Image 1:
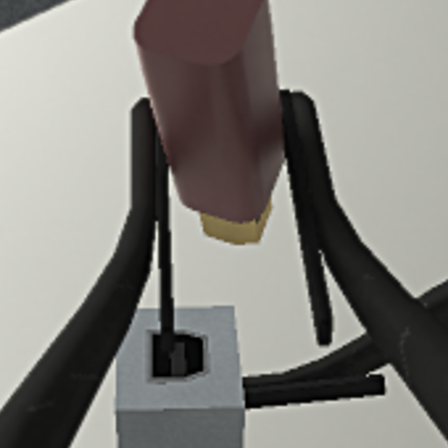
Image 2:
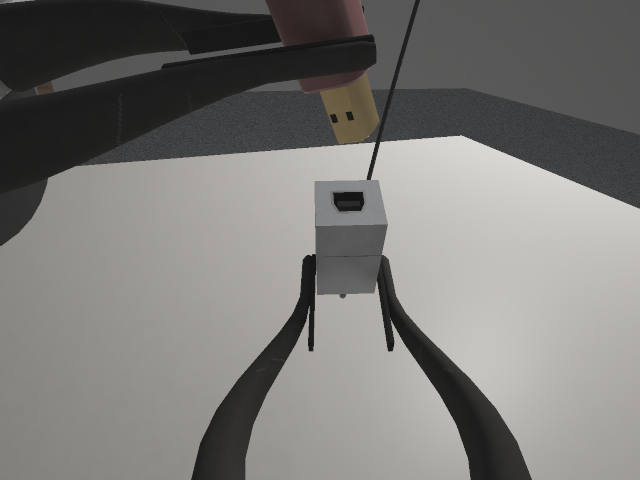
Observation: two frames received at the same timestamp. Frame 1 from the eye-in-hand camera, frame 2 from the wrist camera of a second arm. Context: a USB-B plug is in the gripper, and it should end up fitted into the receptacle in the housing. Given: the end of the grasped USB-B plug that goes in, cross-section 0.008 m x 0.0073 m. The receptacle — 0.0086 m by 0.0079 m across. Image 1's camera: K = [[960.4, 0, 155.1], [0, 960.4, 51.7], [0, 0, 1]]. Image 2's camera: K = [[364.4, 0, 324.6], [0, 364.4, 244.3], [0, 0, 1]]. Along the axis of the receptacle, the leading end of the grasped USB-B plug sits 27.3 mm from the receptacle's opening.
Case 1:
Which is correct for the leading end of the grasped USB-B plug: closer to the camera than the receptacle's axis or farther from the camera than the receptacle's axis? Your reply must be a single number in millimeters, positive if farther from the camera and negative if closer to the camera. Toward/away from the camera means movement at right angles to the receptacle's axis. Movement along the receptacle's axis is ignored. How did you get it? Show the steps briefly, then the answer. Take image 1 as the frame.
Image 1: leading end at [240, 218], receptacle at [177, 355]
Image 2: leading end at [356, 133], receptacle at [349, 201]
Let g be the gap along the axis, d the offset away from image 1's camera, and s the offset to the right in image 1
s ≈ 8.9 mm
In image 1 it looks 17.5 mm out along the axis: 0.66 g + 0.75 d - 0.03 s = 17.5
In image 2 it looks 0.6 mm across the axis (right is positive): 1.0 d + 0.07 s = 0.6
Solving: g = 26.9 mm, d = 0.0 mm
=> 0.0
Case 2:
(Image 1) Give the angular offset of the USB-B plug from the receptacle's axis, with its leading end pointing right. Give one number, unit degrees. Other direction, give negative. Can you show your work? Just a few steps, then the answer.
Leading end at [240, 218]
30 mm back along its center line: [216, 92]
If it were straight, that would be at [245, 27]
The difference has a component of 30.9 px left
At about 8.69 px/mm, that's 30.9 / 8.69 = 3.6 mm
Its back end leans asin(3.6 / 30) = 7° that way, so its leading end points right
=> 7
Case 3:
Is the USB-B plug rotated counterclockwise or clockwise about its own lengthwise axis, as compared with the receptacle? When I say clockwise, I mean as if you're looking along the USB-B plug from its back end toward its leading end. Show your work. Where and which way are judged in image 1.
Across its leading end, its midline runs from [215, 211] to [265, 226]
Matched to the receptacle, that would run from [213, 221] to [267, 215]
So it's rolled about 26° clockwise
=> Clockwise
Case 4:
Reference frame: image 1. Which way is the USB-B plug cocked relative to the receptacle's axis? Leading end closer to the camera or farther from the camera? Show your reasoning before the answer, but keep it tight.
If it were straight, the USB-B plug would be seen about 49° from end-on
It's seen about 28° from end-on
Its back end leans 49 - 28 = 21° closer to the camera, so its leading end points farther from the camera
=> Farther
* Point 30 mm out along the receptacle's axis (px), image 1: [174, 202]
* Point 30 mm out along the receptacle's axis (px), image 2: [356, 100]
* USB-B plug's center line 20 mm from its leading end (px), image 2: [323, 32]
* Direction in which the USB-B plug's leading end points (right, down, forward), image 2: [0.34, 0.70, 0.62]
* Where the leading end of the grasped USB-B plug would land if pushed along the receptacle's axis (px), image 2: [349, 224]
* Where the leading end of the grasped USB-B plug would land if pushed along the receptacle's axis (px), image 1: [236, 356]
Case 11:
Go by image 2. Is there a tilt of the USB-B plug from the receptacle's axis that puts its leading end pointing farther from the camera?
No
